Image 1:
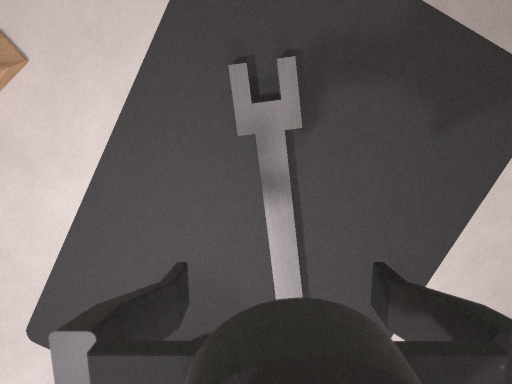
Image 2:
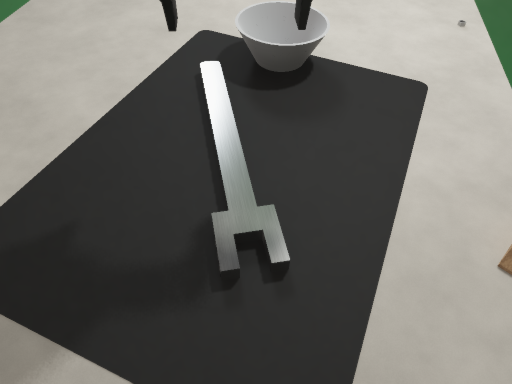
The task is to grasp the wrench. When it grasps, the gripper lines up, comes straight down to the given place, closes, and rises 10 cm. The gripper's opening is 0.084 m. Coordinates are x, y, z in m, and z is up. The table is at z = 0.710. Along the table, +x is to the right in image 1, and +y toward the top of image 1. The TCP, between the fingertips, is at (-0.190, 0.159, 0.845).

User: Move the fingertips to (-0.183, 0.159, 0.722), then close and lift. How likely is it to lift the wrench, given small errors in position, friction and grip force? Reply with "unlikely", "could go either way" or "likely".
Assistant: could go either way
